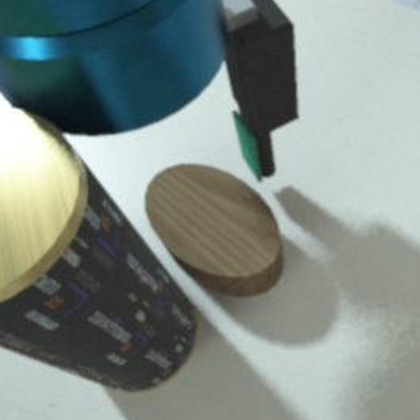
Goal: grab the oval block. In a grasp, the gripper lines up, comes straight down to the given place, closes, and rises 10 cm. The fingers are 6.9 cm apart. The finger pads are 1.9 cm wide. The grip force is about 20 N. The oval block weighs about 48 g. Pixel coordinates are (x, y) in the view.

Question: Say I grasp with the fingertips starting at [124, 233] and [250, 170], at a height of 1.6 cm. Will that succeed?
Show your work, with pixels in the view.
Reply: Way in: clear.
The fingers overlap it by 1.3 cm from their tips.
Width at the pads: 4.5 cm
Once gripped, the pads press on it about 15° from head-on.
Weight: about 48 g
Center of mass: [216, 230], 2.1 cm horizontally from the middle of where it's gripped
The pads can hold that.
Answer: Yes
